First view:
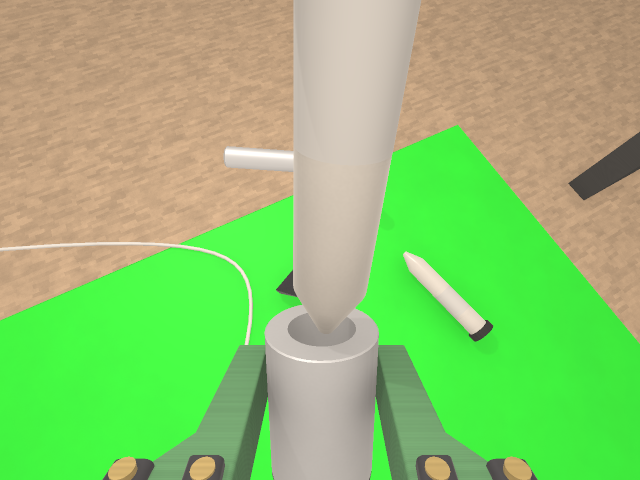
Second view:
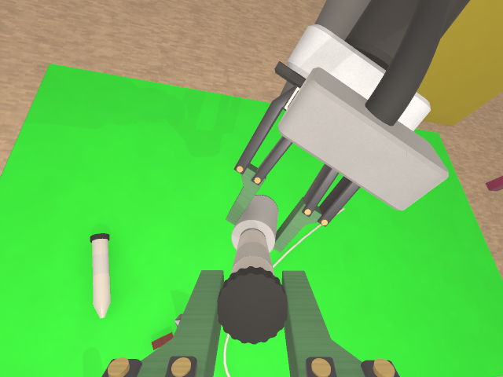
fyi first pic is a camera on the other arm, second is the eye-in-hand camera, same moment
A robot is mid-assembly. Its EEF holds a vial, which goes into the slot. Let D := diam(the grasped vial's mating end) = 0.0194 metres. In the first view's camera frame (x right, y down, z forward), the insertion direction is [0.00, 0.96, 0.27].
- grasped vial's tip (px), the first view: (326, 327)
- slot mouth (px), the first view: (321, 327)
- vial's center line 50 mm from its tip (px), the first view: (341, 166)
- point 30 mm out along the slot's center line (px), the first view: (321, 229)
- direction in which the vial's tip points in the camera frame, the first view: [-0.06, 0.81, 0.59]
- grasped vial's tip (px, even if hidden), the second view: (252, 237)
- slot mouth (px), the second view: (252, 239)
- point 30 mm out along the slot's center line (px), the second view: (246, 264)
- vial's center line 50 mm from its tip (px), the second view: (252, 257)
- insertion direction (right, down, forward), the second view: [0.13, -0.36, 0.92]
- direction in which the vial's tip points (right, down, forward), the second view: [-0.01, -0.04, 1.00]
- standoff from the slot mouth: 1 mm
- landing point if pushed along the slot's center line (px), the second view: (252, 237)
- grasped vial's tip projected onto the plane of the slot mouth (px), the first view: (326, 330)
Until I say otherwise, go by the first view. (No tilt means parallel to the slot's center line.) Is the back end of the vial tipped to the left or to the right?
right
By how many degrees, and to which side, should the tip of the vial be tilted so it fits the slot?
3° to the right
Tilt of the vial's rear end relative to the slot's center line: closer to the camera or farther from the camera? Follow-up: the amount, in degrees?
closer, 20°
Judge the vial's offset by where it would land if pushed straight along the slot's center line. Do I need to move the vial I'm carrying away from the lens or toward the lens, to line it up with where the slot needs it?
I need to move it away from the lens.
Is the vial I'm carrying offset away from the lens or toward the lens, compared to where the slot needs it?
It's offset toward the lens.
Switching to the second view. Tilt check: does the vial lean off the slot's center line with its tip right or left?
left
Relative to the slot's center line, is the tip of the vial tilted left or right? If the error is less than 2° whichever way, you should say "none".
left
